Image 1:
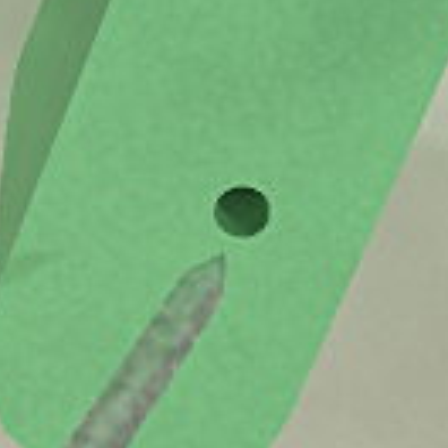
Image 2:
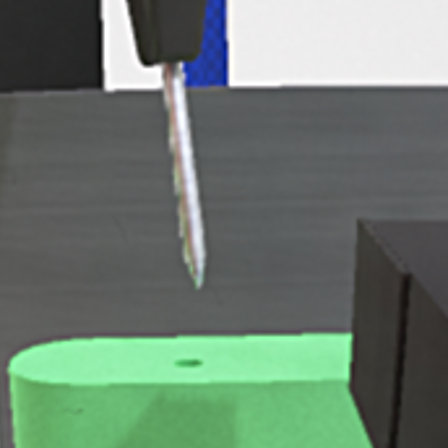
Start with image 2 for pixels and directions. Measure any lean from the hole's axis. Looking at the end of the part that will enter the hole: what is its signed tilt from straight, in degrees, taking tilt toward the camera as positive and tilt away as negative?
20°

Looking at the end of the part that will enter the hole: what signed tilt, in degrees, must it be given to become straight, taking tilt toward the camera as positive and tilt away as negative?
-20°

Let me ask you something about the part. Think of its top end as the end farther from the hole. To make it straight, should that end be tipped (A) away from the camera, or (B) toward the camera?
B

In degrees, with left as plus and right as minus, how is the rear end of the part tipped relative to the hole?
+6°

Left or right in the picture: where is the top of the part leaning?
Left

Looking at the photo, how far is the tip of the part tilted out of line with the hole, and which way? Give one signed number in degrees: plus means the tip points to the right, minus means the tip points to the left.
6°

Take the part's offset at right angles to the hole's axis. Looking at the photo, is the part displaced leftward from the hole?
No

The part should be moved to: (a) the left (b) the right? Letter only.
a

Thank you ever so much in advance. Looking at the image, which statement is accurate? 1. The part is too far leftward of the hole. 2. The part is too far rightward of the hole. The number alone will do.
2

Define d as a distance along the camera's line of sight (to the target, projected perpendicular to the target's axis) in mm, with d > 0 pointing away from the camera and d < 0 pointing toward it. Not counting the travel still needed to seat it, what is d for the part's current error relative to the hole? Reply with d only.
2.5
